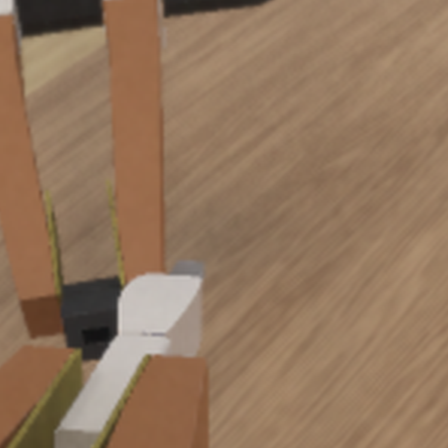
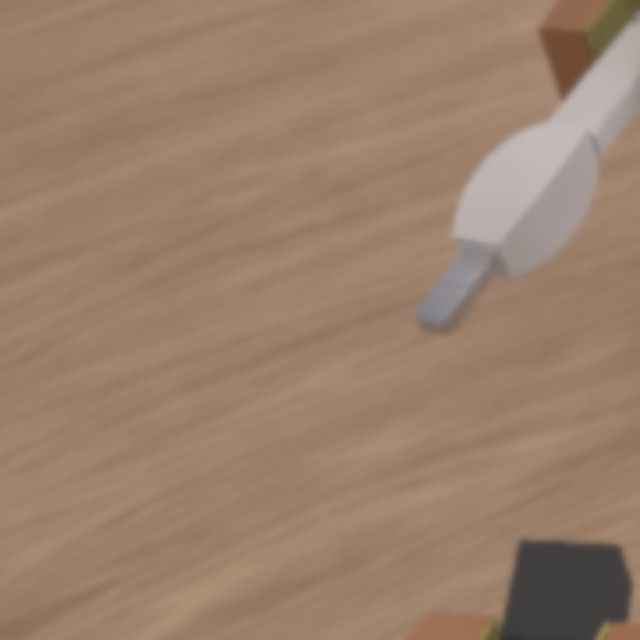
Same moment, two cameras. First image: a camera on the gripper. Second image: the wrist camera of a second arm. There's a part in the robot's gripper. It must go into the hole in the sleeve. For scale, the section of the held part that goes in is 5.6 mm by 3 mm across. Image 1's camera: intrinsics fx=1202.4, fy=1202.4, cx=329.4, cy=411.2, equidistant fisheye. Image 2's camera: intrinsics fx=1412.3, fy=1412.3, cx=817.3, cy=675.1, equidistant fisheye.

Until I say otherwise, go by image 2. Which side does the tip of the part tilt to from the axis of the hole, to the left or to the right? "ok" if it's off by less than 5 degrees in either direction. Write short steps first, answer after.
Tip at (430, 328)
50 mm back along its center line: (598, 108)
If it were straight, that would be at (506, 88)
The difference has a component of 95.0 px to the right
At about 6.19 px/mm, that's 95.0 / 6.19 = 15.3 mm
Its tail end leans asin(15.3 / 50) = 18° that way, so its tip points to the left
=> left
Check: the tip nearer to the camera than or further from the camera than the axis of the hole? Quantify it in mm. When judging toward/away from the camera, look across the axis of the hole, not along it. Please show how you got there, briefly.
Image 2: tip at (430, 328), hole at (577, 560)
Image 1: tip at (192, 266), hole at (96, 335)
Let g be the gap along the axis, d the offset away from image 2's camera, and s the offset to the right in image 2
s ≈ -27.9 mm
In image 2 it looks 28.5 mm out along the axis: 0.89 g - 0.46 d - 0.04 s = 28.5
In image 1 it looks -12.7 mm out along the axis: 0.33 g + 0.85 d + 0.41 s = -12.7
Solving: g = 25.0 mm, d = -11.2 mm
=> 11.2 mm nearer
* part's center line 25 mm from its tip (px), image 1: (164, 314)
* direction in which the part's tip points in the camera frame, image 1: [0.11, -0.46, 0.88]
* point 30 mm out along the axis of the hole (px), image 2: (611, 387)
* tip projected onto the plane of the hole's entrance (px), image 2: (388, 479)
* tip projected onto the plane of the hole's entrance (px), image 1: (181, 235)
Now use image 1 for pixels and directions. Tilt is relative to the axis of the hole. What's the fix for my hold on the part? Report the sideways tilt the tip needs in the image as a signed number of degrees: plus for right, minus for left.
-18°
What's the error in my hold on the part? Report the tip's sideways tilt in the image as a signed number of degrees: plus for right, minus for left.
18°
